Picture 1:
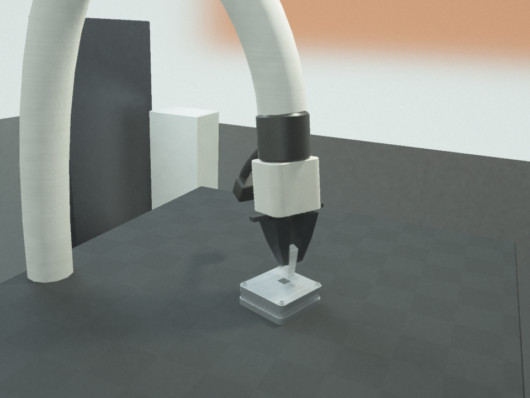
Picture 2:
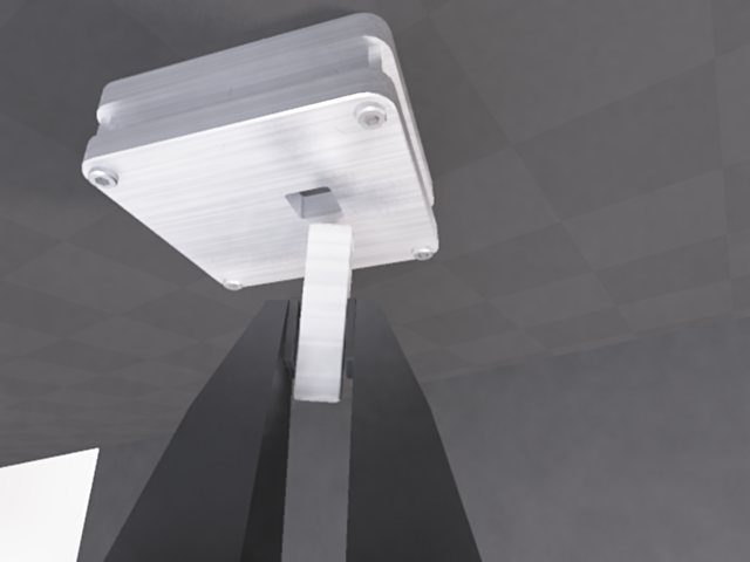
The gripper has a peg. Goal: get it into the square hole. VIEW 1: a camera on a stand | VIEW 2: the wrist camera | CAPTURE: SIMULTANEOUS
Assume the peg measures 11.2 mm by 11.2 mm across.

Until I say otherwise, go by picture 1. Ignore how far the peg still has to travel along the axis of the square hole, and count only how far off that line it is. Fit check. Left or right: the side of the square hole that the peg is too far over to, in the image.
Right

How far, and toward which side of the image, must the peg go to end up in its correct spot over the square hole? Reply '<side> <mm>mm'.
left 5mm

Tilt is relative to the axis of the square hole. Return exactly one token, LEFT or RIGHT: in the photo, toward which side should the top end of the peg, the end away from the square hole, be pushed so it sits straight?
LEFT

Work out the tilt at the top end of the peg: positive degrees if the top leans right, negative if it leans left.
+3°

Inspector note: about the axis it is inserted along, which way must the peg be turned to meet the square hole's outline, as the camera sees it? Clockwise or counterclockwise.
counterclockwise

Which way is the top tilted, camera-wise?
Toward the camera.

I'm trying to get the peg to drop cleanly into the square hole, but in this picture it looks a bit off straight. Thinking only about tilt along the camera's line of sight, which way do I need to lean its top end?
Away from the camera

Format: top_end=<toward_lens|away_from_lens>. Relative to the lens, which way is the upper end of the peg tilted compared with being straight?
top_end=toward_lens

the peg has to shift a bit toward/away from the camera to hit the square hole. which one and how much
toward, 2 mm

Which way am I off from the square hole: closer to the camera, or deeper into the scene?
Deeper into the scene.
